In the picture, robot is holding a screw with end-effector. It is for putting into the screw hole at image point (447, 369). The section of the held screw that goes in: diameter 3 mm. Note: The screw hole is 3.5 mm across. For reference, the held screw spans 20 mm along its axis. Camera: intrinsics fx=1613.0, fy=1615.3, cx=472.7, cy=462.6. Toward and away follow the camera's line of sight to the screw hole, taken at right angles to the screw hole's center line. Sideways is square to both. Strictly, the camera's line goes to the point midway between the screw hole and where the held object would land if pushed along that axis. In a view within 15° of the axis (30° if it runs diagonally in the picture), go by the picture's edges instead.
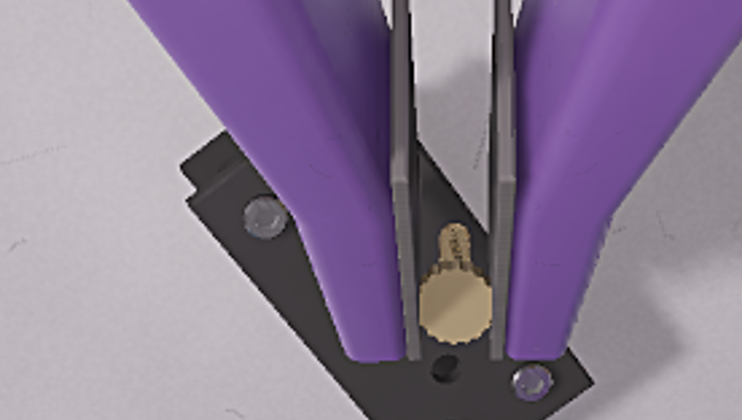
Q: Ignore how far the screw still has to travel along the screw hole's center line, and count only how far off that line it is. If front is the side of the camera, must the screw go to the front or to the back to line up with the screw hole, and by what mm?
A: To the back, 15.2 mm.
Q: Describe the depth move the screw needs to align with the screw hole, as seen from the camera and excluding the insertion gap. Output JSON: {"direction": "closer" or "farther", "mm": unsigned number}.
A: {"direction": "farther", "mm": 15.2}
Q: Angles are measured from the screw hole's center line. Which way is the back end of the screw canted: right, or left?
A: It's canted left.
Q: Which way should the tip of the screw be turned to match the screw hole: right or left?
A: Left
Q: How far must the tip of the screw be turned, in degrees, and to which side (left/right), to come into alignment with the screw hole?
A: 10 degrees, left
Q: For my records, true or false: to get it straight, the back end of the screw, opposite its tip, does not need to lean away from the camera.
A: False
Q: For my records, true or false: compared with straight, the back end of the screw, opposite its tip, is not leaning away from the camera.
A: True
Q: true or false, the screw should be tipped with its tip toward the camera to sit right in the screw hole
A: true
